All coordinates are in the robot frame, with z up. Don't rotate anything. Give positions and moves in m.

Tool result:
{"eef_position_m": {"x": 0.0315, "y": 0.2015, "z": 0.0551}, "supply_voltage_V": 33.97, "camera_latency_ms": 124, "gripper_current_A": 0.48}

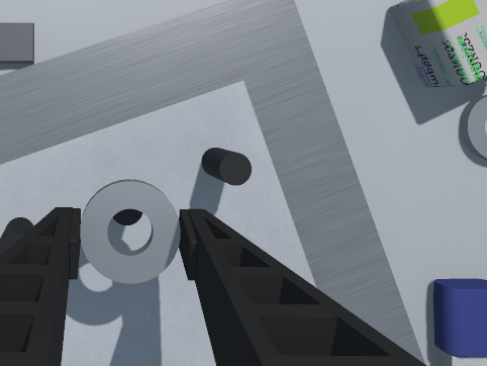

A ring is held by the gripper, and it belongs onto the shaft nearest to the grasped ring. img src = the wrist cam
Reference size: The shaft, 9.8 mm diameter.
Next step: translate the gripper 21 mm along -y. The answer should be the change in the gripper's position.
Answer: {"x": 0.0000, "y": -0.0210, "z": 0.0000}
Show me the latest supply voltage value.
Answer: 33.97 V
